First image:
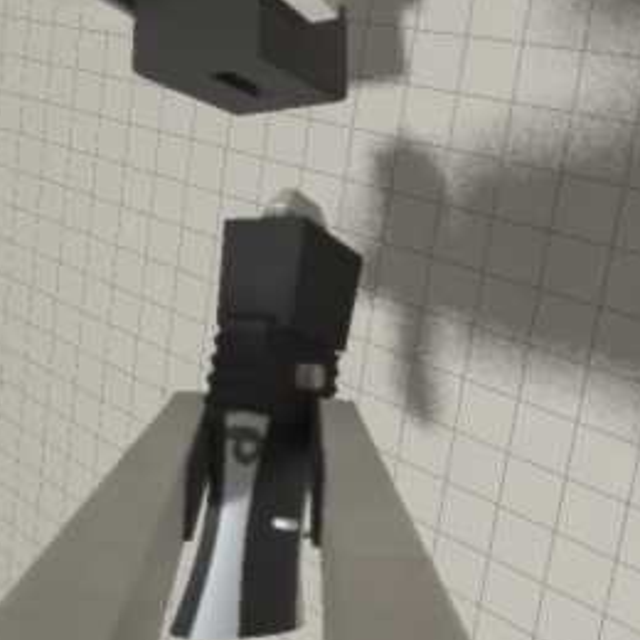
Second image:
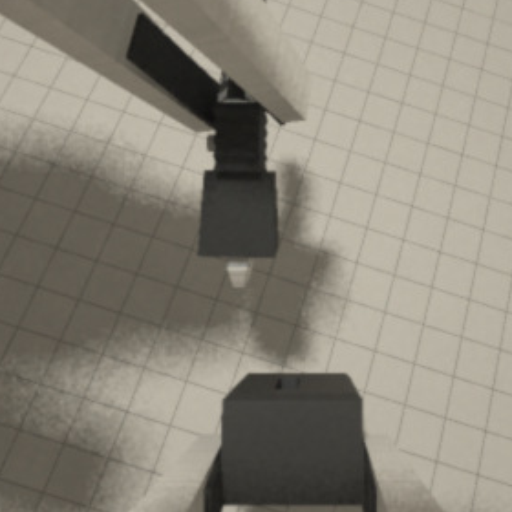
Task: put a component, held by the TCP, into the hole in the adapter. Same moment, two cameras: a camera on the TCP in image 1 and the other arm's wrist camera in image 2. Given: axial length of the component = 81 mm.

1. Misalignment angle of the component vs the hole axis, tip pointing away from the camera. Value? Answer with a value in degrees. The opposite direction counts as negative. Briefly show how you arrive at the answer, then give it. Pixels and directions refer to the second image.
If it were straight, the component would be seen about 92° from end-on
It's seen about 78° from end-on
Its rear end leans 92 - 78 = 14° towards the camera, so its tip points away from the camera
Answer: 14

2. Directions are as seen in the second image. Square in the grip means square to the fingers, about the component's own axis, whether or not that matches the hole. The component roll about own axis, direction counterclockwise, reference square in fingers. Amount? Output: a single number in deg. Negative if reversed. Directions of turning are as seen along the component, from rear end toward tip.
30

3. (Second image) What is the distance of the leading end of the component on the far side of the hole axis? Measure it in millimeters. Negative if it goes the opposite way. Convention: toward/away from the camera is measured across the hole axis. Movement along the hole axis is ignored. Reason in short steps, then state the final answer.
The second image: tip at [241, 282], hole at [288, 383]
The first image: tip at [302, 198], hole at [244, 85]
Let g be the gap along the axis, d the offset away from the second image's camera, and s the offset to the right in the second image
s ≈ -12.6 mm
In the second image it looks 26.7 mm out along the axis: 0.99 g + 0.13 d + 0.01 s = 26.7
In the first image it looks 12.8 mm across the axis (right is positive): 0.6 d - 0.8 s = 12.8
Solving: g = 26.5 mm, d = 4.5 mm
Answer: 4.5
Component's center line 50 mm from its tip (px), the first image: [268, 441]
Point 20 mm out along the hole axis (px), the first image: [243, 172]
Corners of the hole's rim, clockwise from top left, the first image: [206, 75], [229, 71], [279, 95], [258, 98]
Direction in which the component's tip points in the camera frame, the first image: [0.13, -0.91, 0.39]
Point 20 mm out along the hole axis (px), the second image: [288, 306]
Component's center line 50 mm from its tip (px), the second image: [243, 95]
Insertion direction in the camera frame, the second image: [0.00, 0.99, -0.12]
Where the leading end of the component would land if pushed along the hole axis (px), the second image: [240, 381]
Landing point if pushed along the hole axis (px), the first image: [301, 81]
